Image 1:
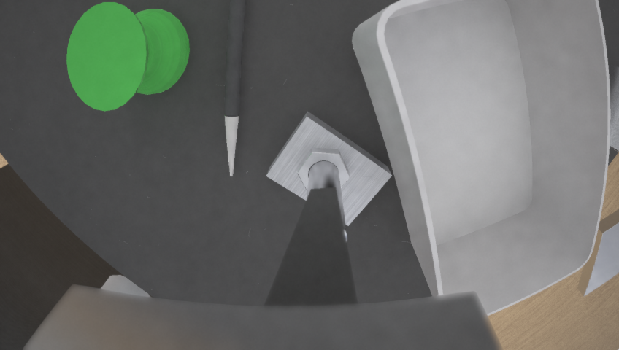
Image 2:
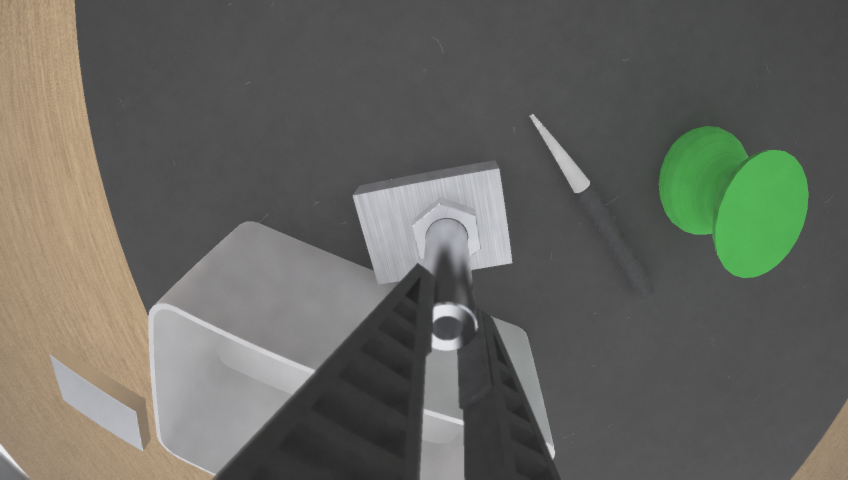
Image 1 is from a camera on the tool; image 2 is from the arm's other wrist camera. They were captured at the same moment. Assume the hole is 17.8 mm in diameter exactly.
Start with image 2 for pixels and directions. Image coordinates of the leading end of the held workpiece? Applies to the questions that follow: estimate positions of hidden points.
(446, 238)

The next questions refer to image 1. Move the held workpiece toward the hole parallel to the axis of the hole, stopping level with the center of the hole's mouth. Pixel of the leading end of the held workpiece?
(324, 175)

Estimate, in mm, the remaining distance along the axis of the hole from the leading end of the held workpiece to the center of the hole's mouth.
0.2 mm

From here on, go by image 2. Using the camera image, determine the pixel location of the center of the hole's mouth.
(446, 237)

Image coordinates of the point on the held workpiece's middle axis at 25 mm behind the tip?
(446, 266)

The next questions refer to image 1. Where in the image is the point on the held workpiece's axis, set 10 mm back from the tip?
(324, 182)

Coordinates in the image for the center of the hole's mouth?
(323, 175)

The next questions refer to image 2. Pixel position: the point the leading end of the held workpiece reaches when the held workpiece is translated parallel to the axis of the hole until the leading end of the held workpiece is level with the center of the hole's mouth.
(446, 238)

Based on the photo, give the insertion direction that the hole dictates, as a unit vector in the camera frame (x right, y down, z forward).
[0.05, -0.41, 0.91]

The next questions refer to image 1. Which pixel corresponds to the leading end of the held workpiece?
(324, 175)

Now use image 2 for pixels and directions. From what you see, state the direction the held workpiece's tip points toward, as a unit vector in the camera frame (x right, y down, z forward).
[0.05, -0.41, 0.91]

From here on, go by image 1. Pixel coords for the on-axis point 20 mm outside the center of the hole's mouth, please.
(323, 190)
